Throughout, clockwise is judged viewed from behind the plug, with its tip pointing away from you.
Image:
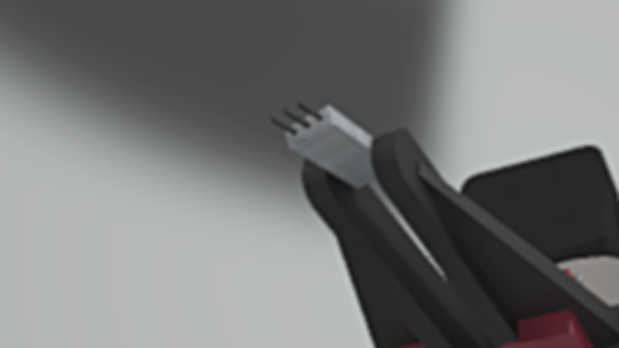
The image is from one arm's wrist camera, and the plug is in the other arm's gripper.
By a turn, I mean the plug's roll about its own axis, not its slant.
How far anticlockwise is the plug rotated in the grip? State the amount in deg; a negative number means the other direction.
-12
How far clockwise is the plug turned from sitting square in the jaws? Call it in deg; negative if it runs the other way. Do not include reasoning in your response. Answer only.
12
